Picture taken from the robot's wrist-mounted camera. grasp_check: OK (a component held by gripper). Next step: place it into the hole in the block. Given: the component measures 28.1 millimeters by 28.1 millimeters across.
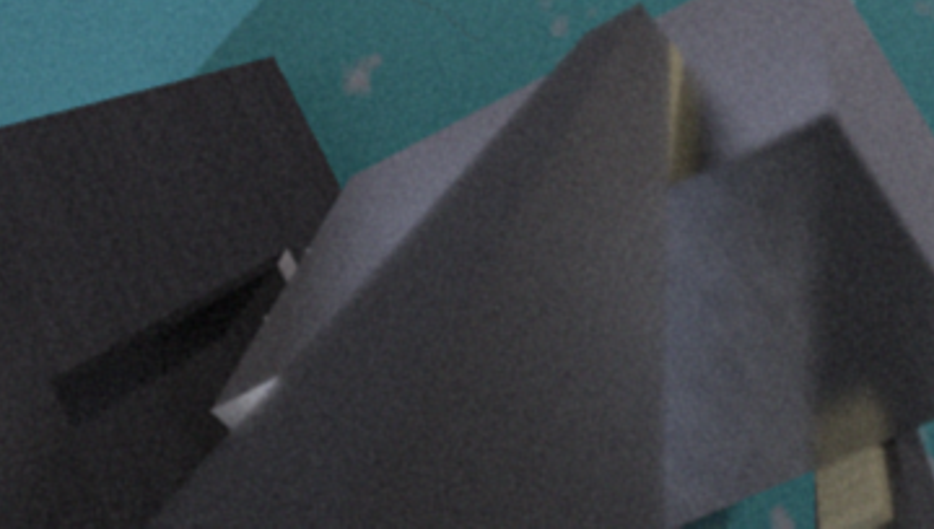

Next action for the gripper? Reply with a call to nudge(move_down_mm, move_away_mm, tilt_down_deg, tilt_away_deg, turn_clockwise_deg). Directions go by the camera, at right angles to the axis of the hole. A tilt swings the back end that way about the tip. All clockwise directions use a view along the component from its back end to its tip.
nudge(-0.1, -0.2, -2, 1, 23)

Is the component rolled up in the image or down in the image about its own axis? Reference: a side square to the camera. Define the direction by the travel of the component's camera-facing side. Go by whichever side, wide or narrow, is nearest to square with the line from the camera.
Down
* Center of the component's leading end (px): [388, 381]
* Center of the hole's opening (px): [257, 449]
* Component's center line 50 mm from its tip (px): [866, 156]
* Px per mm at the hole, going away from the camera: 8.7
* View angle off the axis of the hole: 47 degrees
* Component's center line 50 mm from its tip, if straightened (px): [856, 134]
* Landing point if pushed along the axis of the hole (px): [258, 450]
